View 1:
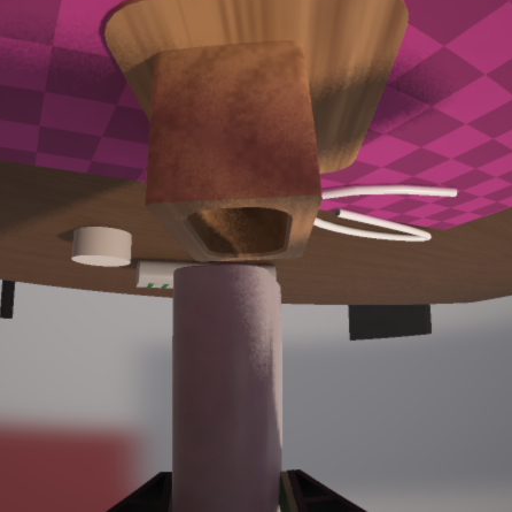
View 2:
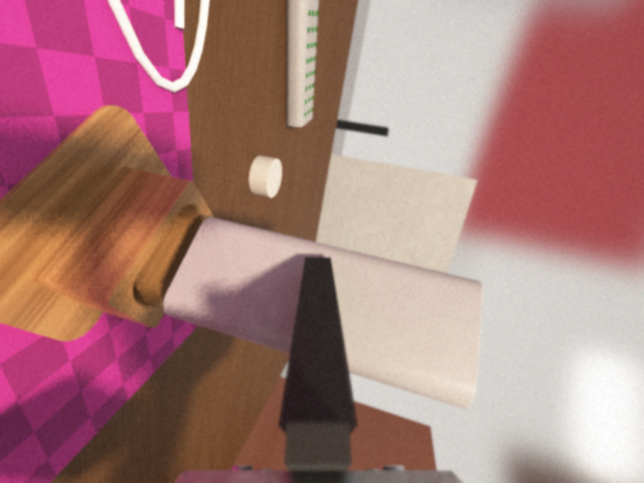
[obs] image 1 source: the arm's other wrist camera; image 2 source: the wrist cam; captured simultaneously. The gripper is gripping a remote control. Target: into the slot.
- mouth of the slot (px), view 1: [242, 238]

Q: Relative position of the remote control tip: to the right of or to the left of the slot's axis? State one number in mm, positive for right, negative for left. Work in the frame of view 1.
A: -2

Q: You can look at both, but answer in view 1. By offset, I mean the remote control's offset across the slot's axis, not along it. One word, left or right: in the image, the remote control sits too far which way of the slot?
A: left
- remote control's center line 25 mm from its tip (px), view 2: [248, 280]
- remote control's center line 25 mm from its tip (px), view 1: [235, 388]

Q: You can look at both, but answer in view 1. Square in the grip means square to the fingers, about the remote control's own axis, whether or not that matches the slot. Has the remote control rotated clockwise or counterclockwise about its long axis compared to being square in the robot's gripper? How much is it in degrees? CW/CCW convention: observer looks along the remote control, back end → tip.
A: 14.3° counterclockwise

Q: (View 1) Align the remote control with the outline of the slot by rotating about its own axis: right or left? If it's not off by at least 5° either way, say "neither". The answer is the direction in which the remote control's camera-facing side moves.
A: right
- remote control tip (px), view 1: [234, 280]
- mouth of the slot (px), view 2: [173, 254]

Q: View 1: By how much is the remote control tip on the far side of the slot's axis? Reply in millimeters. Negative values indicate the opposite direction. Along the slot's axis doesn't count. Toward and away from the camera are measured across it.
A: -2
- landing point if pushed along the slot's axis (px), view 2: [173, 259]
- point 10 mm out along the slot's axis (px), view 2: [193, 259]
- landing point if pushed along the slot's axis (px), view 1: [234, 236]
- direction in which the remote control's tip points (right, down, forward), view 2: [-0.96, -0.23, 0.18]
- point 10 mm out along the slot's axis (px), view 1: [243, 279]
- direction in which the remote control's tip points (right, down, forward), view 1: [0.00, -0.95, 0.32]
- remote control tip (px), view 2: [194, 265]

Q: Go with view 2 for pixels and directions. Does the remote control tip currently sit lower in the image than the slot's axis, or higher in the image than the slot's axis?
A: lower

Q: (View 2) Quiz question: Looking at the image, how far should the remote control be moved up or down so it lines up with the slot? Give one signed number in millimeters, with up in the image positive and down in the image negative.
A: +2 mm
